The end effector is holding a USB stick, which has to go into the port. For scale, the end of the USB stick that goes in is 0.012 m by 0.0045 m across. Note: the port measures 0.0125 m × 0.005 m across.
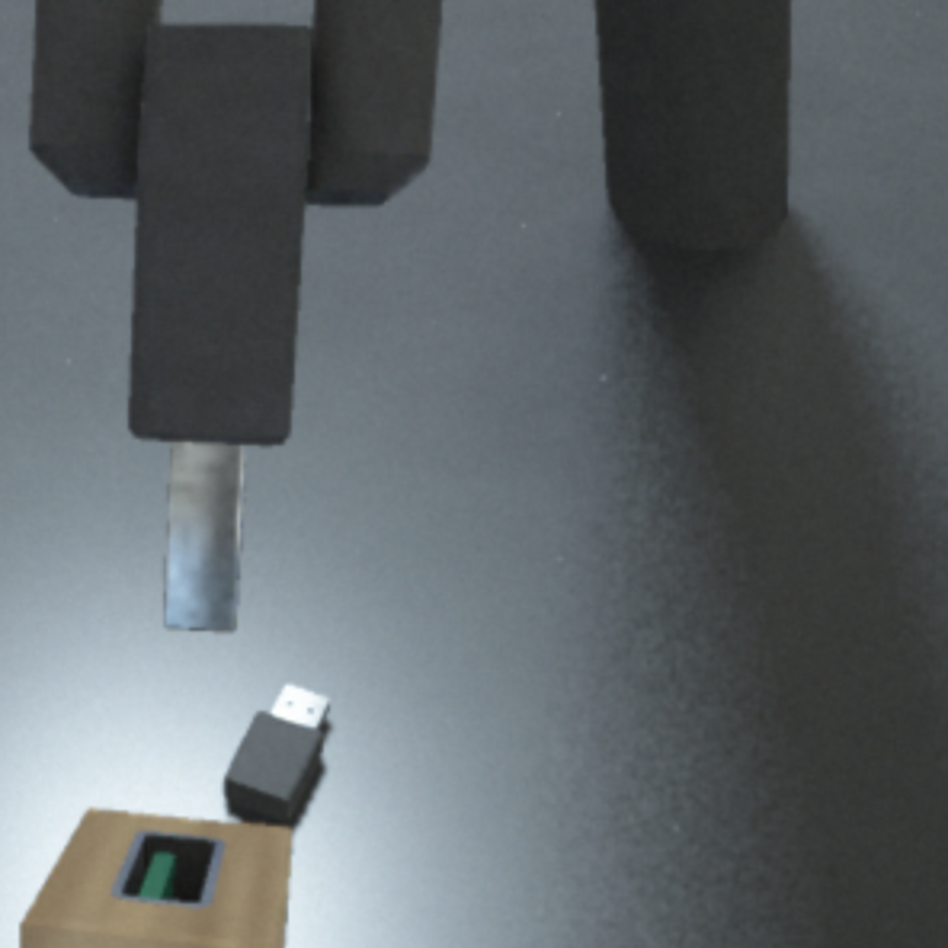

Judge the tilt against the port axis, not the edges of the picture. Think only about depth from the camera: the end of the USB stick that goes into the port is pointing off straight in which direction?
Away from the camera
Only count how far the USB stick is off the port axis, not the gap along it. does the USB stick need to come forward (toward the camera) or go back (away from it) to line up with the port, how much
forward, 1.3 mm
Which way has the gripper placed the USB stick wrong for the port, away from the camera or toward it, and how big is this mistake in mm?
Away from the camera, 1.3 mm.
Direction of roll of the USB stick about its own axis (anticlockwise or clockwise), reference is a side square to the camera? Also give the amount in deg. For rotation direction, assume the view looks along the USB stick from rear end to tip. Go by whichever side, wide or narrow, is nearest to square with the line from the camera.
Clockwise, 1°
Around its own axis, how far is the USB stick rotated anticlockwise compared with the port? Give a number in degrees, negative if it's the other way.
+3
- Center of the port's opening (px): (171, 867)
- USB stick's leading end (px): (202, 605)
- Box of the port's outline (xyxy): [119, 833, 216, 905]
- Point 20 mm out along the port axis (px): (188, 566)
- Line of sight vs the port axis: 71°
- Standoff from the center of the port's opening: 17.3 mm
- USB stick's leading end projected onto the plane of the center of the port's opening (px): (187, 861)
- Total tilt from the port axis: 6°
